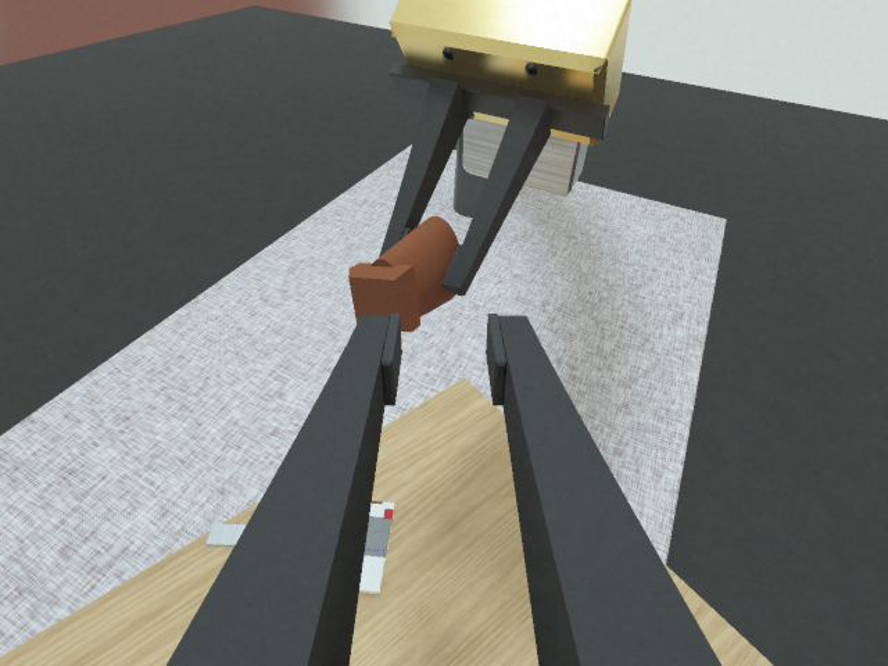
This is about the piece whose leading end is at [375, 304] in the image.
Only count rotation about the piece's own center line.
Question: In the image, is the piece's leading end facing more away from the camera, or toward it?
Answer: toward
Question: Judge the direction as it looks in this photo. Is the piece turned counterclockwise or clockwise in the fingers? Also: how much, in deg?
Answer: 15° counterclockwise
